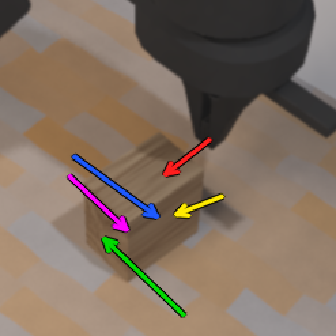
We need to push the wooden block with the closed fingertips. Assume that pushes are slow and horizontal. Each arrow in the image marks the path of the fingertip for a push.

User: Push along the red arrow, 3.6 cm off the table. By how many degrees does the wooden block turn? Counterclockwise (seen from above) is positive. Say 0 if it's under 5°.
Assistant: 0
